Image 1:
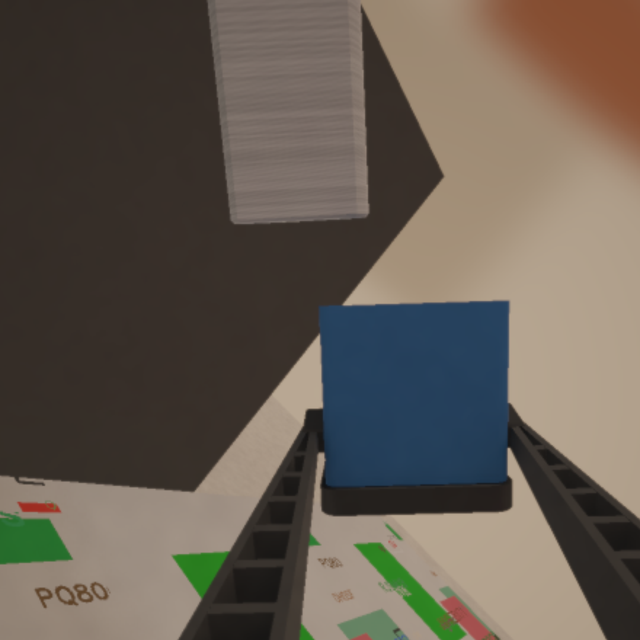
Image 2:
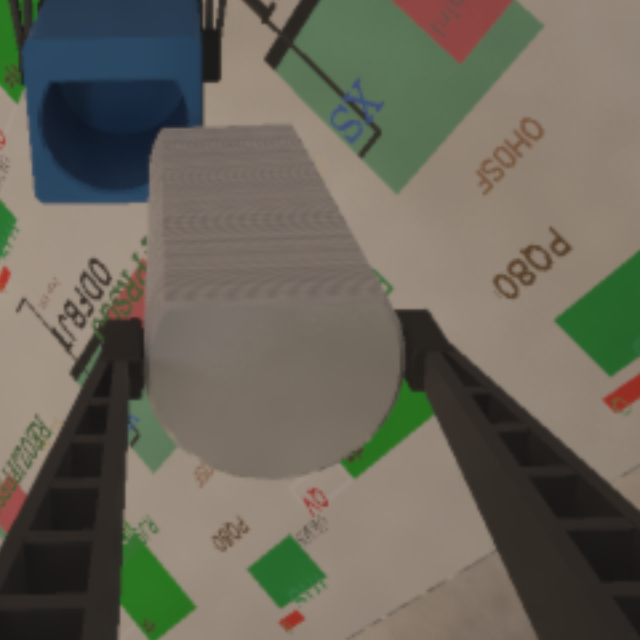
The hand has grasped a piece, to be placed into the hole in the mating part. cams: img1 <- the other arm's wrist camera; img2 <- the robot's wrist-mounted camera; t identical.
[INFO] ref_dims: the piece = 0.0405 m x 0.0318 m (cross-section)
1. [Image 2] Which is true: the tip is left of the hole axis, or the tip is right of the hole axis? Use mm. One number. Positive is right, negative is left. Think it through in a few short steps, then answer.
Tip at [226, 168], hole at [114, 124]
Gap along the axis ≈ 25.1 mm
Pushed straight in, it lands at [223, 134]
Its miss has a component of 108.6 px right
Scale that way ≈ 3.53 px/mm
Offset = 108.6 / 3.53 = 30.8 mm
Final answer: 30.8
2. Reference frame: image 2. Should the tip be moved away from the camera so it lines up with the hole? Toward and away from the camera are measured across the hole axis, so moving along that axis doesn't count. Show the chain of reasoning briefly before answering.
Image 2: tip at [226, 168], hole at [114, 124]
Image 1: tip at [300, 220], hole at [406, 303]
Let g be the gap along the axis, d the offset away from image 2's camera, and s the offset to the right in image 2
s ≈ 30.7 mm
In image 2 it looks 6.8 mm out along the axis: 0.35 g + 0.93 d - 0.14 s = 6.8
In image 1 it looks 25.1 mm out along the axis: 1.0 g = 25.1
Solving: g = 25.1 mm, d = 2.5 mm
Final answer: no
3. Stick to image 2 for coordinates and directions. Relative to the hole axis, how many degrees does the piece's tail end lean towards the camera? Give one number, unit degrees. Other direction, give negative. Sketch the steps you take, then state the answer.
Tip at [226, 168]
50 mm back along its center line: [240, 228]
If it were straight, that would be at [236, 257]
The difference has a component of 28.4 px towards the camera
At about 4.1 px/mm, that's 28.4 / 4.1 = 6.9 mm
Its tail end leans asin(6.9 / 50) = 8° that way, so its tip points away from the camera
Final answer: 8
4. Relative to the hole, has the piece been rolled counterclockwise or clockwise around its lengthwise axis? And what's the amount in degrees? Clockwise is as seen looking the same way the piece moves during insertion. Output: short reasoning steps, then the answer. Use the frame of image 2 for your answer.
Across its tip, its midline runs from [153, 171] to [300, 165]
Matched to the hole, that would run from [153, 170] to [299, 167]
So it's rolled about 1° counterclockwise
Final answer: counterclockwise, 1°
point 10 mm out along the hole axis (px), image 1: [405, 268]
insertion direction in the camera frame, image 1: [0.03, 0.99, 0.15]
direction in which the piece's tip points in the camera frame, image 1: [0.05, 0.96, 0.29]
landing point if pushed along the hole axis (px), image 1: [304, 306]
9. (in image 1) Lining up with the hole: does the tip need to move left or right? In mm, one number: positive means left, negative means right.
-30.6
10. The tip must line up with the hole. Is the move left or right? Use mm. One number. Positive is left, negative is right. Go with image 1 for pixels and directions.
-30.6
